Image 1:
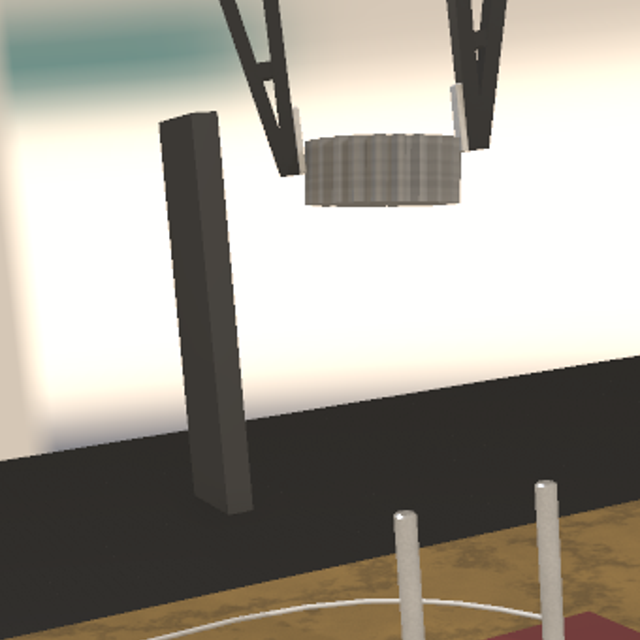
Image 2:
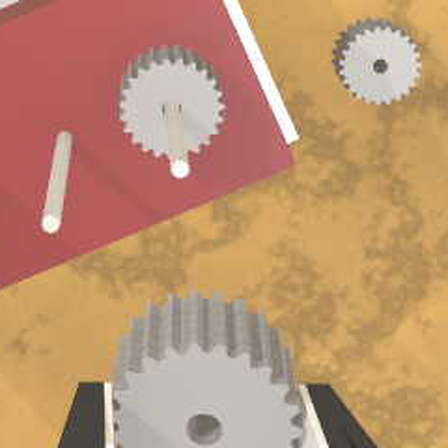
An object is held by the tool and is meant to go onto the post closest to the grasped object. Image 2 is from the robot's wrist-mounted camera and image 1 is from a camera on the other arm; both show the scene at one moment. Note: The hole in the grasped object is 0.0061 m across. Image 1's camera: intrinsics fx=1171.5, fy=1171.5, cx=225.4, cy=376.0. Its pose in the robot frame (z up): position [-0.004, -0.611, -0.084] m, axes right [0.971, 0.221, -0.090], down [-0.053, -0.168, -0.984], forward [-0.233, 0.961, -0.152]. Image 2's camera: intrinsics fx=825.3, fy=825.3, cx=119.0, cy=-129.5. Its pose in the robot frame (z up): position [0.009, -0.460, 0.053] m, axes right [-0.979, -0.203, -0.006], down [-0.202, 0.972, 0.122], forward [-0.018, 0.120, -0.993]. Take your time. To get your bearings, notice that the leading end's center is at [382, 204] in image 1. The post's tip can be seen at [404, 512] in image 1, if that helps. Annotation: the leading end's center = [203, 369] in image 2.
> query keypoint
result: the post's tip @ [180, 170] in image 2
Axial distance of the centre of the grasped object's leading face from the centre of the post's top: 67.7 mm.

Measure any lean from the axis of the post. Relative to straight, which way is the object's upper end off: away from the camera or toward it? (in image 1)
Its upper end is off away from the camera.

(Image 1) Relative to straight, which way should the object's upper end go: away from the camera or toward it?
Its upper end should go toward the camera.

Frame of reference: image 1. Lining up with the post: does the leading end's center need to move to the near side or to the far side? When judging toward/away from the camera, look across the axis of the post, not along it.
Near side

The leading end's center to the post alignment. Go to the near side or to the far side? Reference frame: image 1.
Near side

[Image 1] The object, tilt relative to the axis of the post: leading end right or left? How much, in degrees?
4 degrees left

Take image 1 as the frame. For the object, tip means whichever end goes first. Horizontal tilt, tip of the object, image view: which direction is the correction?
Right

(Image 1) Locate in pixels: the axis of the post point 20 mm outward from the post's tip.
[398, 424]

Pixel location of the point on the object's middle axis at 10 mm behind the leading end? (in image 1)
[382, 157]

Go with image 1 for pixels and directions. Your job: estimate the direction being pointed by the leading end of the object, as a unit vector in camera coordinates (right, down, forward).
[0.01, 0.99, 0.11]

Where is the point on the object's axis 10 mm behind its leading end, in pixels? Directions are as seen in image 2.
[203, 413]

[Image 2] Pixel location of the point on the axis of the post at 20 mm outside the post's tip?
[185, 210]

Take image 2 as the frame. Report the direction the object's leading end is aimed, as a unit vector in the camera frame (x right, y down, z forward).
[0.09, -0.17, 0.98]

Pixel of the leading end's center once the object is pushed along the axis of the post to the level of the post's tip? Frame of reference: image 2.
[179, 187]

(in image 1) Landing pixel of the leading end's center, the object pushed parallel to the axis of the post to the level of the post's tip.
[403, 507]
